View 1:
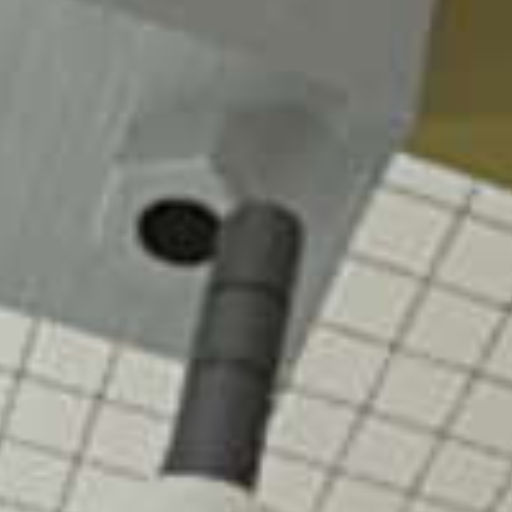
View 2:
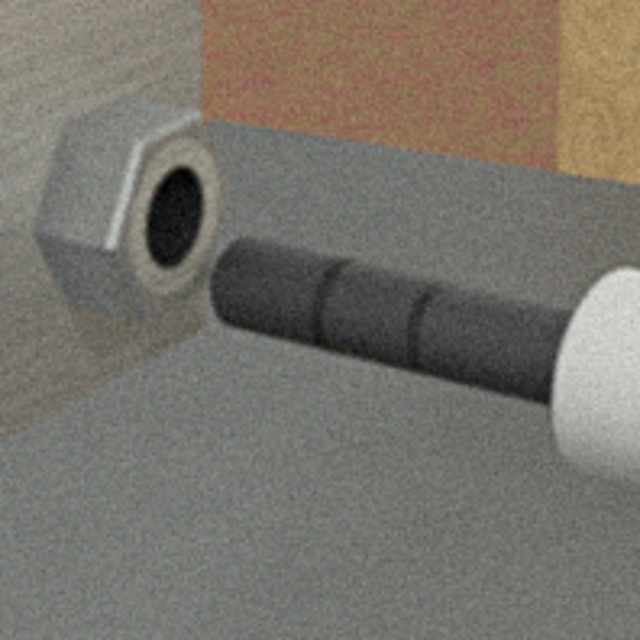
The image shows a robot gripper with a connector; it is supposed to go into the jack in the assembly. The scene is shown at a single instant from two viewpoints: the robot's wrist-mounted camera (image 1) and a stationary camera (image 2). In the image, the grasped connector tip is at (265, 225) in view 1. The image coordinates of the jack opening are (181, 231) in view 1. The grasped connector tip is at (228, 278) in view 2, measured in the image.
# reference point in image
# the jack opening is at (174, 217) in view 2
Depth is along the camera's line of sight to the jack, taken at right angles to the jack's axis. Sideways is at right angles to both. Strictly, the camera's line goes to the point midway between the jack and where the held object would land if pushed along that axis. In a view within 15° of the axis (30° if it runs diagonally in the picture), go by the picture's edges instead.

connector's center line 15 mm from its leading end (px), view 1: (232, 372)
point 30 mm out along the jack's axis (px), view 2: (567, 305)
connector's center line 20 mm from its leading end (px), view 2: (477, 339)
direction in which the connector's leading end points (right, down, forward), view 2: [-0.82, -0.24, 0.51]
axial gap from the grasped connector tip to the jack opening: 1.3 mm
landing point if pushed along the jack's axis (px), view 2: (212, 275)
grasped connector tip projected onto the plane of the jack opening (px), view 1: (267, 213)

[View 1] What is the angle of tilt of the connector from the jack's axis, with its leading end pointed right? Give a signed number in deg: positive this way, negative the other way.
0.7

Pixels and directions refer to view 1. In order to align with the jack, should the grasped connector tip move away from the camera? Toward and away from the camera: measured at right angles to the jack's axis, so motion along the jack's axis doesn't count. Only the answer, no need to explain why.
yes

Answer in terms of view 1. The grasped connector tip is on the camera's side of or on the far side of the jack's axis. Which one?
camera's side

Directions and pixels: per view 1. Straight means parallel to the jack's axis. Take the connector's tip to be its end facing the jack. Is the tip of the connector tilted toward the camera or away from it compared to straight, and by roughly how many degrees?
Toward the camera, 2.1°

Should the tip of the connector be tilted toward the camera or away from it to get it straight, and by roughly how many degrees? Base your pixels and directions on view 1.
Away from the camera, 2.1°

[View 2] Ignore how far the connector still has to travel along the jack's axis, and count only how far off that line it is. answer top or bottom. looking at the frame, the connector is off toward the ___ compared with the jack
bottom
